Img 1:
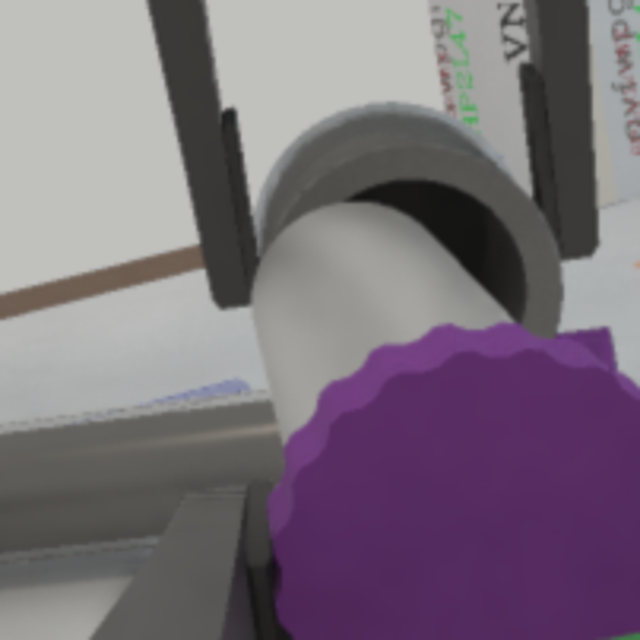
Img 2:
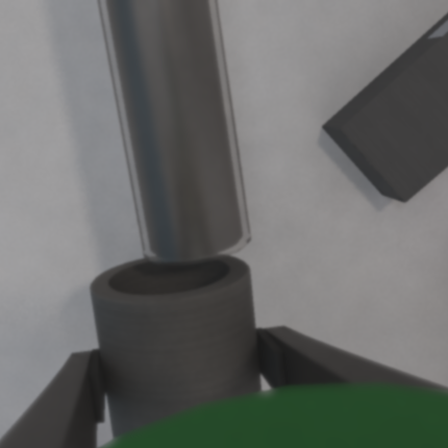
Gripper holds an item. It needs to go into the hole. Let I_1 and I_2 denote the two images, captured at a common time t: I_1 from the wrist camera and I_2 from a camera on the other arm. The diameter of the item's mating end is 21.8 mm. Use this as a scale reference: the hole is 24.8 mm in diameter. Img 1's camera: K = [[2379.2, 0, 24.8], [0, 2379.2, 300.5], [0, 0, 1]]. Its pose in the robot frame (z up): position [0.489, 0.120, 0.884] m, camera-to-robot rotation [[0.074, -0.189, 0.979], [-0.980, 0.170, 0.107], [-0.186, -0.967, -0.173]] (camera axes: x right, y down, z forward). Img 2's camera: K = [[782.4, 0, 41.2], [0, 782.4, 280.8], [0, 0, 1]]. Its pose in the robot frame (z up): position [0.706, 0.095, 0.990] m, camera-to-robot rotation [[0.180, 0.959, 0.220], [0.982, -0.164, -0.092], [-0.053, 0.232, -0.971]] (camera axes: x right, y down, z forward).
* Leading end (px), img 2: (197, 250)
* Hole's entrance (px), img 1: (411, 292)
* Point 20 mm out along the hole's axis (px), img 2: (156, 179)
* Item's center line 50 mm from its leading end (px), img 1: (398, 385)
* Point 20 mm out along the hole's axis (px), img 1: (422, 318)
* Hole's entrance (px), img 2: (168, 274)
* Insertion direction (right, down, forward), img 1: [0.10, -0.14, 0.99]
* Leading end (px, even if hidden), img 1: (353, 302)
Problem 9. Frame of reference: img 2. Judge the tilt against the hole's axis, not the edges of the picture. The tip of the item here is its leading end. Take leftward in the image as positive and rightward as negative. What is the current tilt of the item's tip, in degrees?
-3°
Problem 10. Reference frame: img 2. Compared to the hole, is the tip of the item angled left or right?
Right.
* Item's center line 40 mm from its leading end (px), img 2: (164, 47)
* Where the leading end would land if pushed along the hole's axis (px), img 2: (199, 271)
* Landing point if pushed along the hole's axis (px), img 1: (352, 296)
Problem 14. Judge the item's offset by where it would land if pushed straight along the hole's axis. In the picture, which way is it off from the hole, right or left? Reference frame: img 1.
left
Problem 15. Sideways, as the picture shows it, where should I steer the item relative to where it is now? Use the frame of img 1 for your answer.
Further right
